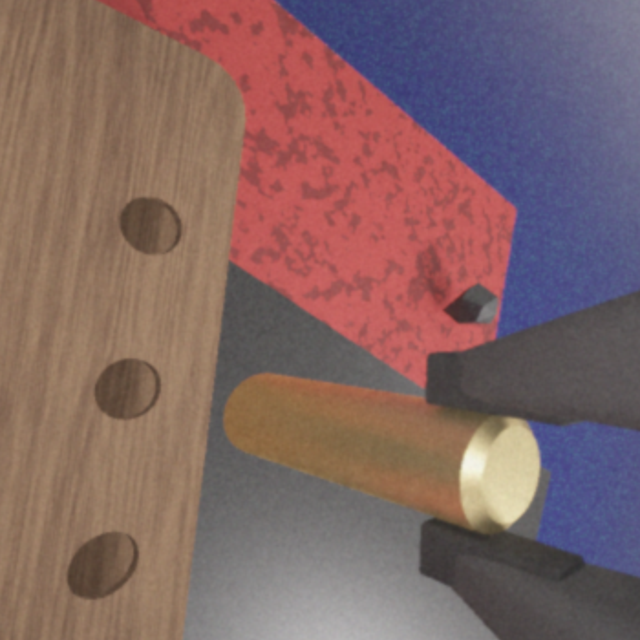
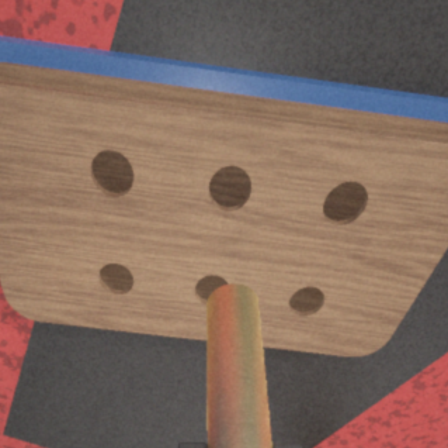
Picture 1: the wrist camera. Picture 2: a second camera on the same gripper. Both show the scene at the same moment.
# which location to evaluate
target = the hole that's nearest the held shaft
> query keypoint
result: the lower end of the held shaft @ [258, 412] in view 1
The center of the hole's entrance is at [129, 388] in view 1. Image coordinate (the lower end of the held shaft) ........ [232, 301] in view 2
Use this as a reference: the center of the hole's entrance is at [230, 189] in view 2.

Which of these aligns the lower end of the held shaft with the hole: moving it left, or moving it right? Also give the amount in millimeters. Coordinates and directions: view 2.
0.7 mm left
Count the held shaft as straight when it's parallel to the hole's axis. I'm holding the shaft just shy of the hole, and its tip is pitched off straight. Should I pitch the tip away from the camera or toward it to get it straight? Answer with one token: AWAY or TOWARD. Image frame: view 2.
AWAY
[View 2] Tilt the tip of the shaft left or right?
Right
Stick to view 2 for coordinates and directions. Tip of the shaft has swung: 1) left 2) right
1
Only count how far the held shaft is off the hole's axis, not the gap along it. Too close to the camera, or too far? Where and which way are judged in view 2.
Too far.
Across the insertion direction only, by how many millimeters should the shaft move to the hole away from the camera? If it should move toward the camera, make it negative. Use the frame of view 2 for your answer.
-2.8 mm
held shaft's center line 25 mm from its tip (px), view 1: [323, 428]
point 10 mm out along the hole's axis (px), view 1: [144, 390]
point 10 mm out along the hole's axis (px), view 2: [230, 201]
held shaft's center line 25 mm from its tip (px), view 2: [234, 356]
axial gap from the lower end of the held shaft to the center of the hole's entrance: 71.6 mm
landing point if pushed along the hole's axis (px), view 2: [231, 196]
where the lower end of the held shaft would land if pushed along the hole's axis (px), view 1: [119, 392]
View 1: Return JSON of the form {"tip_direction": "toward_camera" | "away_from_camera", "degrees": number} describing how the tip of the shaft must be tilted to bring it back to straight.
{"tip_direction": "toward_camera", "degrees": 3.5}
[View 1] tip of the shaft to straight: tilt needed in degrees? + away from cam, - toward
-3.5°
